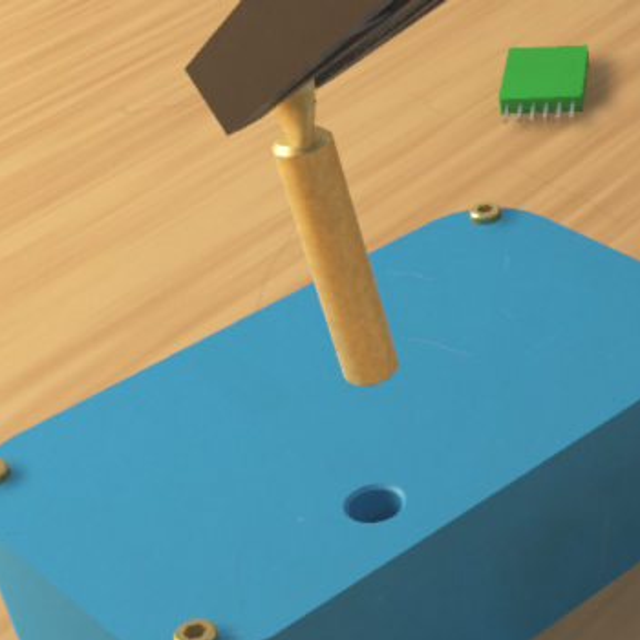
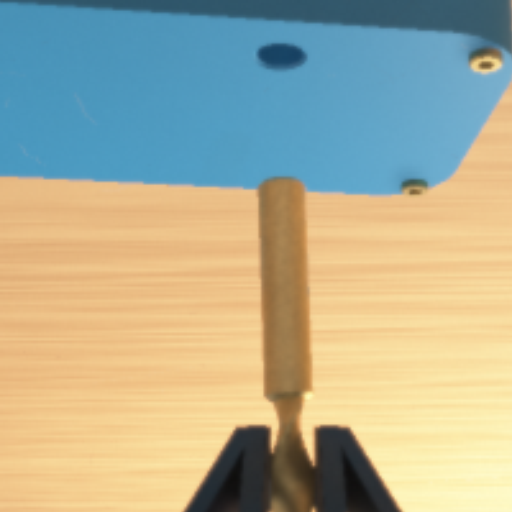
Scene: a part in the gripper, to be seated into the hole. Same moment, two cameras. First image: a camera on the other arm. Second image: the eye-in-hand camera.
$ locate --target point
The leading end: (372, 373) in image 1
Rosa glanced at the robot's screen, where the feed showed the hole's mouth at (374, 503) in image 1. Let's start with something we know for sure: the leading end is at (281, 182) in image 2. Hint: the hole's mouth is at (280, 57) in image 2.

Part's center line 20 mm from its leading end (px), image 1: (322, 207)
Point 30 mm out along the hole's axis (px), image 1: (330, 281)
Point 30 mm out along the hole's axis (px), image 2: (279, 267)
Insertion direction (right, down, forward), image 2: [0.00, -0.95, 0.30]
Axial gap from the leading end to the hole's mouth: 20 mm
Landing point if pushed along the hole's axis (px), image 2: (281, 41)
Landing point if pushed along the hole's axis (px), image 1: (399, 517)

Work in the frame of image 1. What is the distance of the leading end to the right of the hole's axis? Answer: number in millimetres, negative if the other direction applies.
3

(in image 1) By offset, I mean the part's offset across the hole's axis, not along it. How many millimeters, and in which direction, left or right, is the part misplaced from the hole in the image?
3 mm, right

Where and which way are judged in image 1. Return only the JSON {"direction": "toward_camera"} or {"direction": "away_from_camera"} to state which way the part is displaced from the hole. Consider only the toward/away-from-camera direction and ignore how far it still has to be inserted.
{"direction": "toward_camera"}

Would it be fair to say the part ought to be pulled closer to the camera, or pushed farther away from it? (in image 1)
pushed

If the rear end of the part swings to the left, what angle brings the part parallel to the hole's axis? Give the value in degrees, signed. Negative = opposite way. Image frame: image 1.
-5

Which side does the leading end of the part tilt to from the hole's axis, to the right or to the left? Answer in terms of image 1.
Right

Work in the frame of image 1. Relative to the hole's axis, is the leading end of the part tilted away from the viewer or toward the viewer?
Toward

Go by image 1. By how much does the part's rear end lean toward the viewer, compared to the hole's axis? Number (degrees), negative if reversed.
-3

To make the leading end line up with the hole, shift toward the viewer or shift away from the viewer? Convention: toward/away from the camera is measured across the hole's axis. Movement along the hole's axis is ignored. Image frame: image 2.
Away
